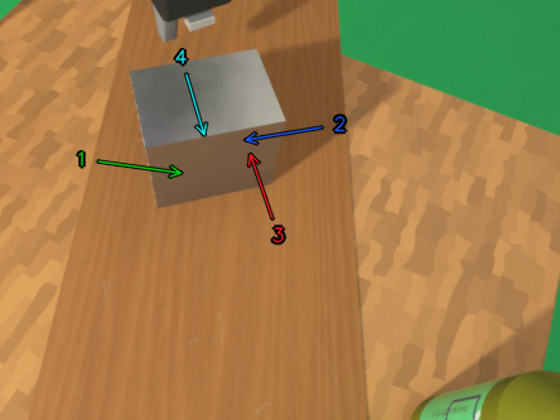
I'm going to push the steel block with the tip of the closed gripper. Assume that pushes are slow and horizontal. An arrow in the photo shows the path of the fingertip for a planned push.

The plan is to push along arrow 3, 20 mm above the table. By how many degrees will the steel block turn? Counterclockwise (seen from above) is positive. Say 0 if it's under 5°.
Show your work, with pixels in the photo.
The push goes from (272, 218) to (250, 154).
In the photo, it goes mostly up.
The center of mass is at (205, 131). Projected to the push's height, it's at (205, 147).
The push's line passes right of the center of mass.
Pushing up, right of the center of mass, turns it counterclockwise.
Answer: 27
